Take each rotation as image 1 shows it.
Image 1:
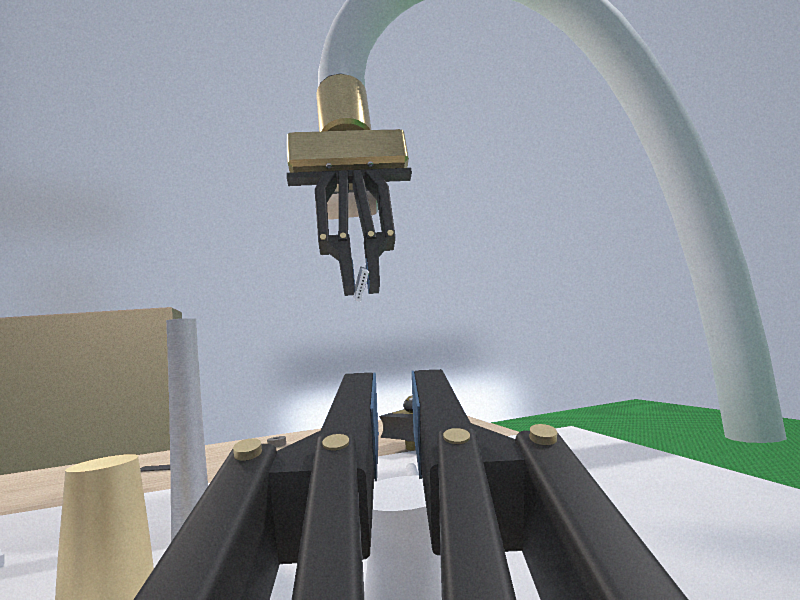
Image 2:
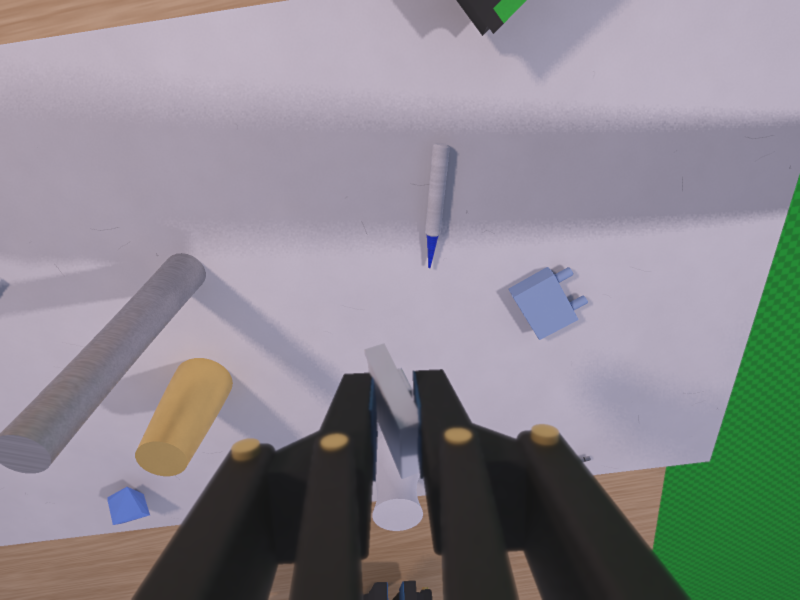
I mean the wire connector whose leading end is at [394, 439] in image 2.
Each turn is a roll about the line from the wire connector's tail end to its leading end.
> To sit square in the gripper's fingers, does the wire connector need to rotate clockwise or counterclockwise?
Counterclockwise

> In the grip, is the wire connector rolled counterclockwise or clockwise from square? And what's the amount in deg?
Clockwise, 19°
